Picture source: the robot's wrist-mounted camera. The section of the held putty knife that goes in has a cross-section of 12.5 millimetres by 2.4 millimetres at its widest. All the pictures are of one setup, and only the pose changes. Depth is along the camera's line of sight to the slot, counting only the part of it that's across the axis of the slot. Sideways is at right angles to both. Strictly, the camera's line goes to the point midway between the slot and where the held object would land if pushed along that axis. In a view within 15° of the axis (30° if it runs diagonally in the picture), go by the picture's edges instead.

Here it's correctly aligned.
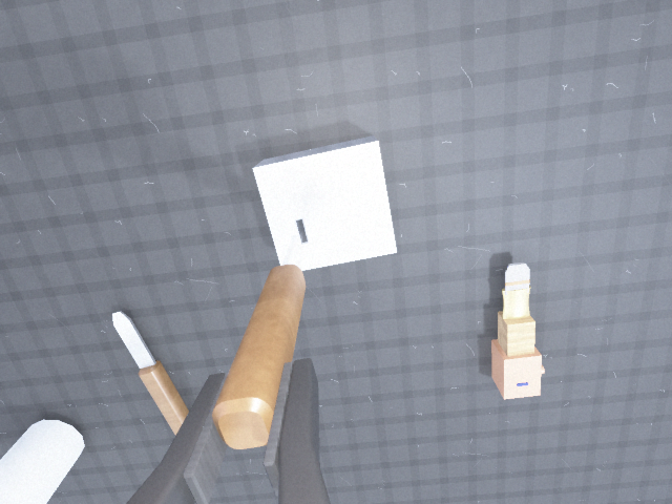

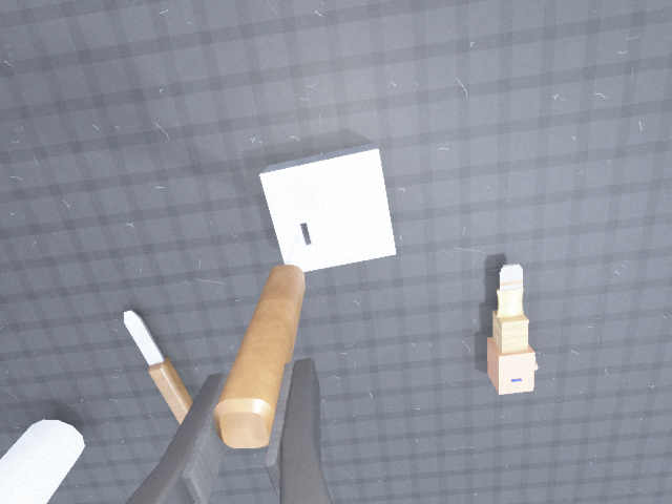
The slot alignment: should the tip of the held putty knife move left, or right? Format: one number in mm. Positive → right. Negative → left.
2.7
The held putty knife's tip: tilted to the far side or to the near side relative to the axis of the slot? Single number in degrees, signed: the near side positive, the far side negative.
0
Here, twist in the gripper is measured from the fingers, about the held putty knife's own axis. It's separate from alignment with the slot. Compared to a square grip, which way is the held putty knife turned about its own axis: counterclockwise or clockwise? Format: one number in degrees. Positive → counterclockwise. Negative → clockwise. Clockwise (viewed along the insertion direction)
-10
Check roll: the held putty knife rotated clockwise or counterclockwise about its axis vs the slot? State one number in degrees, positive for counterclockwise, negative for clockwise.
-10
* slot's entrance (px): (305, 234)
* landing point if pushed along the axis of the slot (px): (303, 225)
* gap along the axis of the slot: 26.6 mm

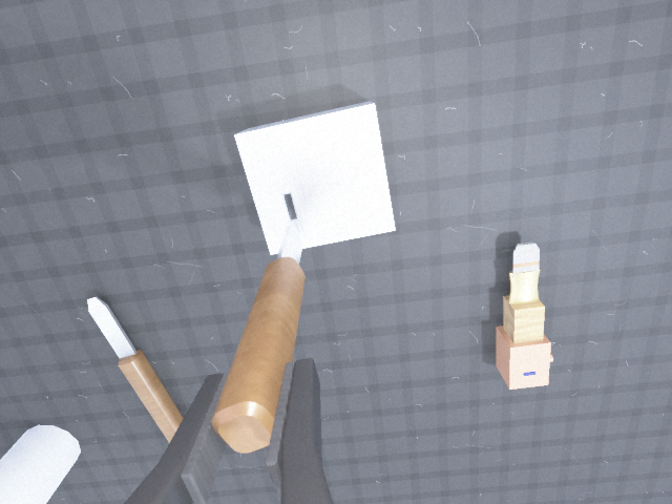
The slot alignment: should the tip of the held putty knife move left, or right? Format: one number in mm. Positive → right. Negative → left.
-6.8
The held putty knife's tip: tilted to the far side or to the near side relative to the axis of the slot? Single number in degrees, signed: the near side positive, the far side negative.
1
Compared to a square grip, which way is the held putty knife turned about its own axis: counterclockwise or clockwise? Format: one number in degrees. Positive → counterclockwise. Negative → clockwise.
16
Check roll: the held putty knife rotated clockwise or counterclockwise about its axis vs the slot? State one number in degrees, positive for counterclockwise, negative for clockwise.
16
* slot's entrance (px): (290, 207)
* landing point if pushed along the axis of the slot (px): (296, 230)
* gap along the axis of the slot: 0.4 mm

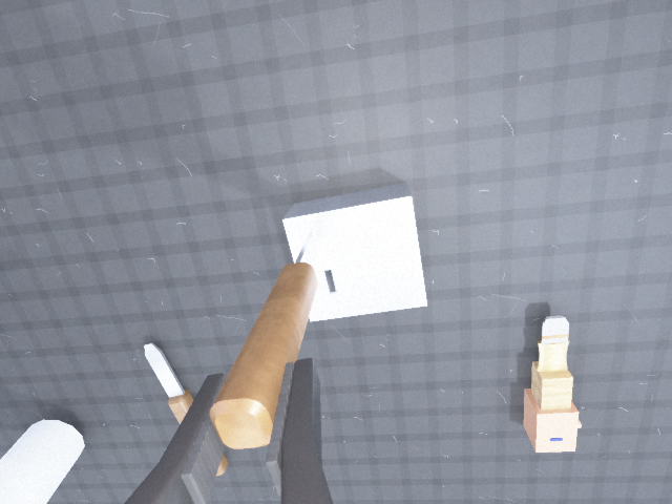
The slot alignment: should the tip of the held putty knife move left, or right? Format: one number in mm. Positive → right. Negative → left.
14.4
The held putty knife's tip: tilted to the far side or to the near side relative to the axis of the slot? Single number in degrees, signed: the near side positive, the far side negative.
0
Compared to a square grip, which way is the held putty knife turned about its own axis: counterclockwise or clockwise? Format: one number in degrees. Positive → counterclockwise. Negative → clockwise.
0
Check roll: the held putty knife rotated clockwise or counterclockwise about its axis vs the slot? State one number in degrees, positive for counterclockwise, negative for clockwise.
0
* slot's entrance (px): (330, 281)
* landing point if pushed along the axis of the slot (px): (316, 236)
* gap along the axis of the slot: 2.7 mm

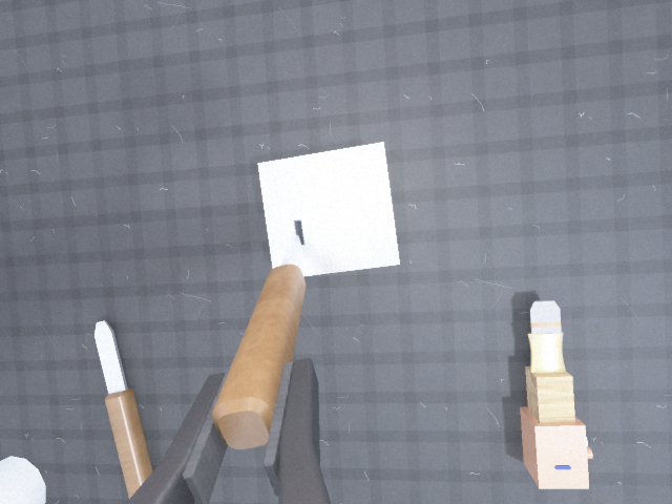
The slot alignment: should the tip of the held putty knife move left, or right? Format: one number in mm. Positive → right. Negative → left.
-0.6
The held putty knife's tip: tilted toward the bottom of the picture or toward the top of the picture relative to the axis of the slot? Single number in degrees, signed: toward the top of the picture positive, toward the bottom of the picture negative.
19
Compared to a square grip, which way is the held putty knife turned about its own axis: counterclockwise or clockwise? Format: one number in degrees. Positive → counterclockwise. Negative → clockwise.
2
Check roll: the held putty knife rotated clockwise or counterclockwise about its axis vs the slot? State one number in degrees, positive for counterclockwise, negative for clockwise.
5
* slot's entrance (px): (298, 232)
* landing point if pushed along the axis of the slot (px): (300, 240)
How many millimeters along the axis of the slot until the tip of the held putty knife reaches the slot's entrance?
Can't tell exactly from nearly end-on: about 0 to 19 mm. A side view would settle it.

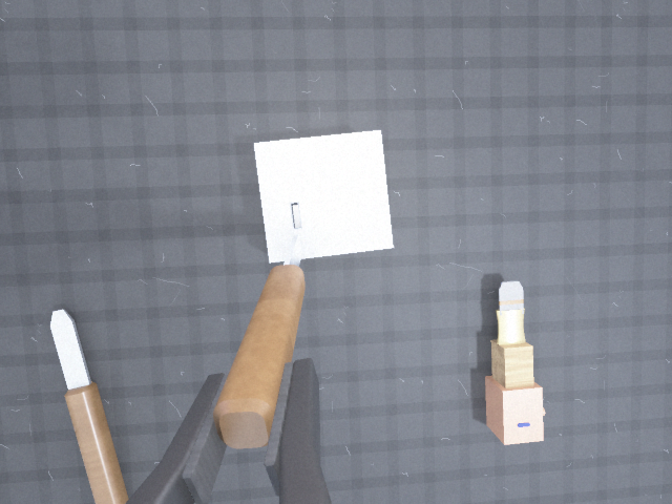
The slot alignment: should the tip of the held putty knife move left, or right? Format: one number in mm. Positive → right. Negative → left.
-1.7
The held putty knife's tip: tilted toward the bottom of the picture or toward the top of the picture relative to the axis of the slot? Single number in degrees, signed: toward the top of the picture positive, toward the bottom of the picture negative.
17
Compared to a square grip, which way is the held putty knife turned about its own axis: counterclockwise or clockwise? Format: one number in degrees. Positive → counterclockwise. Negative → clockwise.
-7
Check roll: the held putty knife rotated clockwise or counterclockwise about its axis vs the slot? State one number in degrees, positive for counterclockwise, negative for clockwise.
-1
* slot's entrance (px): (295, 215)
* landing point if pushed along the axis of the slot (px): (299, 240)
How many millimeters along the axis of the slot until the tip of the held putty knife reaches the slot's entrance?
Can't tell exactly from nearly end-on: about 0 to 20 mm. A side view would settle it.

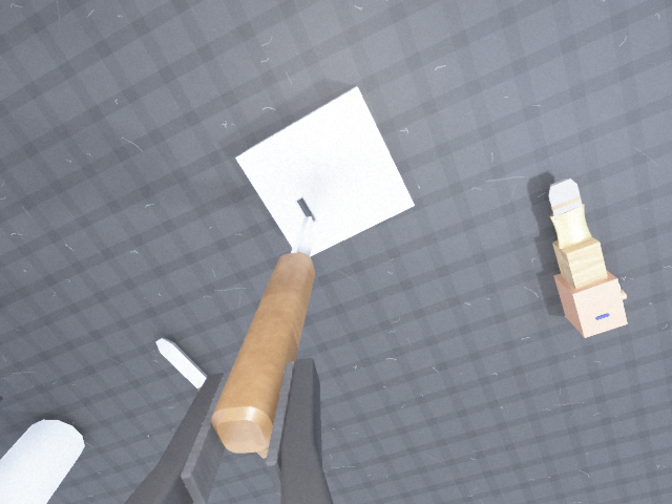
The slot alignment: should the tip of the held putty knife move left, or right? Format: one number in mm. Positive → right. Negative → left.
-4.5
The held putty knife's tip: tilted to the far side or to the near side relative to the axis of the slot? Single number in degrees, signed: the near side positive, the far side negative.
4
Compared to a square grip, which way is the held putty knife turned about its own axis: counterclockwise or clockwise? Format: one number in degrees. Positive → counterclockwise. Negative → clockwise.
0
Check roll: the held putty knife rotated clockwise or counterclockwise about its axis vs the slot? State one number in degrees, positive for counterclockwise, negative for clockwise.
-17
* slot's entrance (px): (306, 210)
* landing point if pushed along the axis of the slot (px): (312, 220)
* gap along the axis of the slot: 3.7 mm

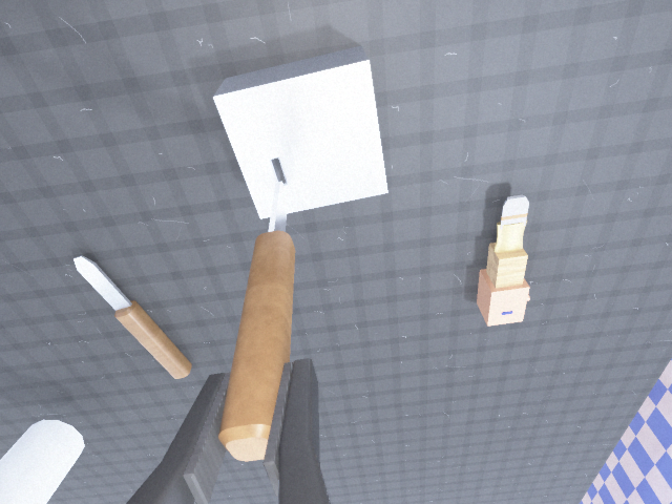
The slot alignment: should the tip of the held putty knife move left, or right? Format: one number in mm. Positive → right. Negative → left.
-2.8
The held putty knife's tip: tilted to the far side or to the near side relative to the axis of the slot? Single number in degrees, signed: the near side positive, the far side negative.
1
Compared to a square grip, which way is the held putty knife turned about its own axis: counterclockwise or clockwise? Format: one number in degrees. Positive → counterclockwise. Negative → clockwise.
0
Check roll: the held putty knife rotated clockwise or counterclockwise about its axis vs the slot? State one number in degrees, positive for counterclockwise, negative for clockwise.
0
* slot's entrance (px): (278, 172)
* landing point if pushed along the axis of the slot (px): (283, 183)
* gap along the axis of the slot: 3.5 mm
